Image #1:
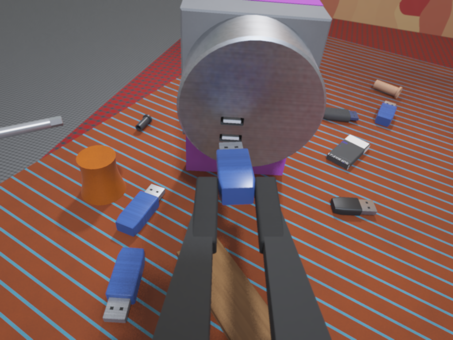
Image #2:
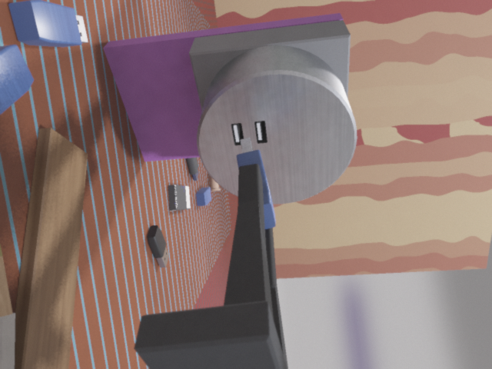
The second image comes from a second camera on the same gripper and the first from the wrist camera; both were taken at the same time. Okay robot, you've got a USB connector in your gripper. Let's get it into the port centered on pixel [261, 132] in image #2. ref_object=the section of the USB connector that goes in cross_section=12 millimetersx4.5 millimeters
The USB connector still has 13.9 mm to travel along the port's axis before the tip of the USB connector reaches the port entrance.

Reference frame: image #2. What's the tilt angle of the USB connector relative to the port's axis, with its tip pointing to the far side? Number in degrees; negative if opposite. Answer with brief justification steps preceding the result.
If it were straight, the USB connector would be seen about 35° from end-on
It's seen about 37° from end-on
Its back end leans 37 - 35 = 2° to the far side, so its tip points to the near side
Answer: -2
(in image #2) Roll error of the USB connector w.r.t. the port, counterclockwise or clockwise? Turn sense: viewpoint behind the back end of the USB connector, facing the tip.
counterclockwise
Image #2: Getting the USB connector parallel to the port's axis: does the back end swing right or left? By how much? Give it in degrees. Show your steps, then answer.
Tip at (247, 148)
10 mm back along its center line: (250, 162)
If it were straight, that would be at (246, 161)
The difference has a component of 3.5 px right
At about 2.26 px/mm, that's 3.5 / 2.26 = 1.5 mm
Its back end leans asin(1.5 / 10) = 9° that way, so its tip points left
Answer: 9 deg left
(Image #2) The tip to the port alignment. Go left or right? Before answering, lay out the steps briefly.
Tip at (247, 148), port at (261, 132)
Gap along the axis ≈ 13.9 mm
Pushed straight in, it lands at (248, 132)
Its miss has a component of 12.7 px left
Scale that way ≈ 2.05 px/mm
Offset = 12.7 / 2.05 = 6.2 mm
Answer: right
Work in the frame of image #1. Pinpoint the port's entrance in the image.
(232, 121)
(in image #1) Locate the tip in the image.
(230, 145)
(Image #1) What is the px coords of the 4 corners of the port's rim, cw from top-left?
(220, 116), (244, 118), (243, 126), (220, 124)
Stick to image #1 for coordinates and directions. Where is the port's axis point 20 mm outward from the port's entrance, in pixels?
(232, 143)
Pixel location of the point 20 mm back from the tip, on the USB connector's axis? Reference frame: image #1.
(233, 165)
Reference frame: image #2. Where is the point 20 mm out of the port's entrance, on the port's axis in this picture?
(260, 156)
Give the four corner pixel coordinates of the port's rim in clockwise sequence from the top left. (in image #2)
(254, 121), (265, 120), (267, 142), (257, 143)
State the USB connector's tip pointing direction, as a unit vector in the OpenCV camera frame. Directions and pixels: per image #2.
[-0.12, -0.66, 0.74]
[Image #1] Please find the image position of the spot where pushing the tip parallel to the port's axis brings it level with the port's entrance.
(230, 130)
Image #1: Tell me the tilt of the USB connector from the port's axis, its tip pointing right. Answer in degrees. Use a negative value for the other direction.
-4
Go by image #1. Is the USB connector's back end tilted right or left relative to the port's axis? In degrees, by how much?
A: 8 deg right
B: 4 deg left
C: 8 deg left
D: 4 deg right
D
